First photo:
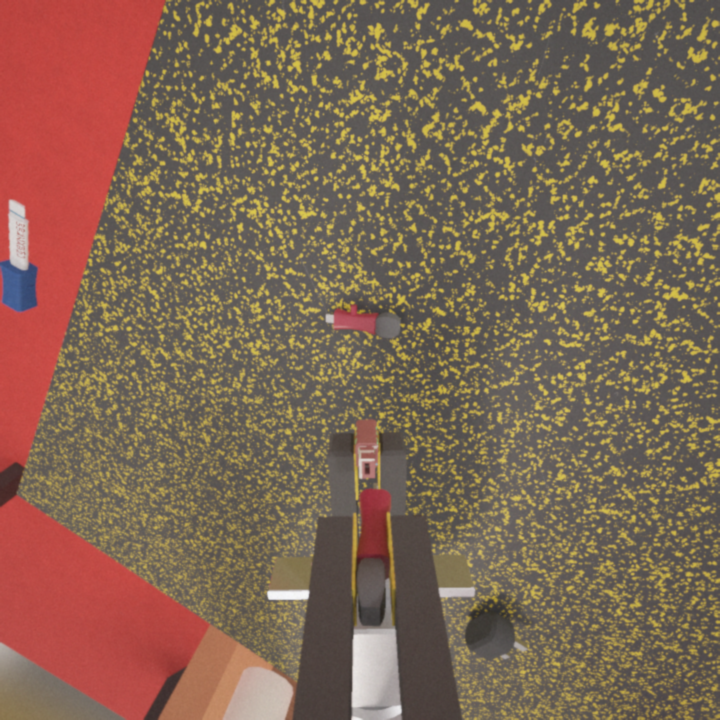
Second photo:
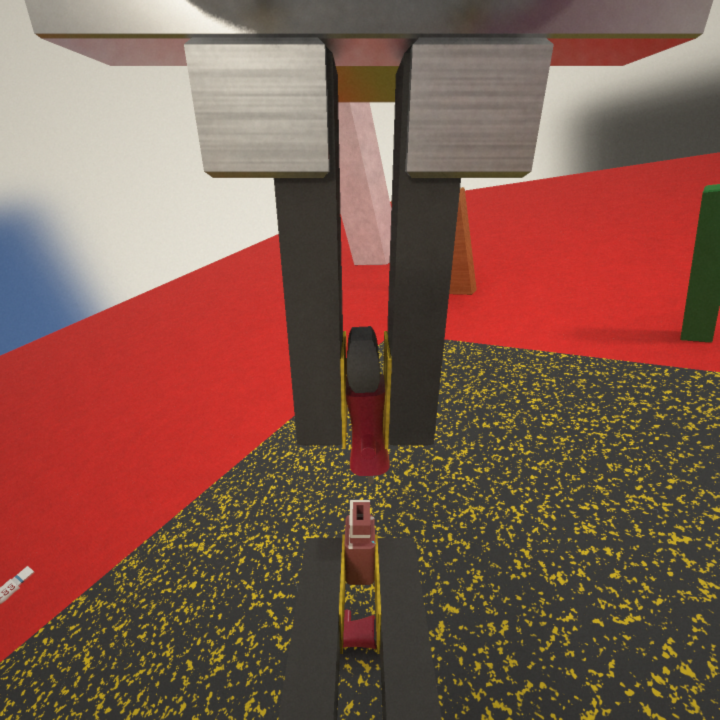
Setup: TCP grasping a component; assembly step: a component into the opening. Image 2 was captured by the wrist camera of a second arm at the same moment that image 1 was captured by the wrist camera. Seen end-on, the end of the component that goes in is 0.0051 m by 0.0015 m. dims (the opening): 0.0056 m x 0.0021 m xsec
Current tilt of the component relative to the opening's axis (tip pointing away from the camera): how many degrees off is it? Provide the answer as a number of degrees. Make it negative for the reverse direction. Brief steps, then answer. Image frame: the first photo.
If it were straight, the component would be seen about 44° from end-on
It's seen about 45° from end-on
Its rear end leans 45 - 44 = 1° away from the camera, so its tip points towards the camera
Answer: -1
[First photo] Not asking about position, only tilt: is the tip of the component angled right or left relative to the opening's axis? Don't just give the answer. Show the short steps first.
Tip at [375, 488]
30 mm back along its center line: [372, 565]
If it were straight, that would be at [378, 564]
The difference has a component of 6.3 px left
At about 3.49 px/mm, that's 6.3 / 3.49 = 1.8 mm
Its rear end leans asin(1.8 / 30) = 3° that way, so its tip points right
Answer: Right
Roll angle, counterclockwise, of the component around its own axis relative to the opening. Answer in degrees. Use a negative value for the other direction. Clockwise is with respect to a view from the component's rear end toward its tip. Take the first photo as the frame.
0
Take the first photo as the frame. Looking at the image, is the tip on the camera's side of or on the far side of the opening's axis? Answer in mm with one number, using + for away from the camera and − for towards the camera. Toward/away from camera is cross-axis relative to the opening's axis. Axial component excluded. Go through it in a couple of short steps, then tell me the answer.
The first photo: tip at [375, 488], opening at [367, 468]
The second photo: tip at [370, 477], opening at [359, 512]
Let g be the gap along the axis, d the offset away from the first photo's camera, and s the offset to the right in the first photo
s ≈ 3.0 mm
In the first photo it looks 6.7 mm out along the axis: 0.66 g + 0.75 d - 0.01 s = 6.7
In the second photo it looks 9.1 mm out along the axis: 0.68 g - 0.73 d = 9.1
Solving: g = 11.8 mm, d = -1.4 mm
Answer: -1.4
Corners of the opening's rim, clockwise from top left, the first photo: [364, 463], [369, 462], [369, 474], [364, 474]
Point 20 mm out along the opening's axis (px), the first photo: [367, 509]
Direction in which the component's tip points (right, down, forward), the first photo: [0.07, -0.45, 0.89]
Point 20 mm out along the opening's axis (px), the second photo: [359, 458]
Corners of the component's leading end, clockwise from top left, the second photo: [367, 471], [373, 471], [373, 484], [368, 484]
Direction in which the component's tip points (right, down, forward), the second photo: [0.06, 0.89, 0.45]
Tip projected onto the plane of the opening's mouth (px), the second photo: [370, 508]
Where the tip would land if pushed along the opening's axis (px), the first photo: [374, 465]
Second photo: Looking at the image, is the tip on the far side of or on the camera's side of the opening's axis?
Far side
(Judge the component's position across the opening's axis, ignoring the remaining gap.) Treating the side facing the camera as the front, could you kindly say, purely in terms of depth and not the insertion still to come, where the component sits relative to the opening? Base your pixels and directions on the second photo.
Behind it
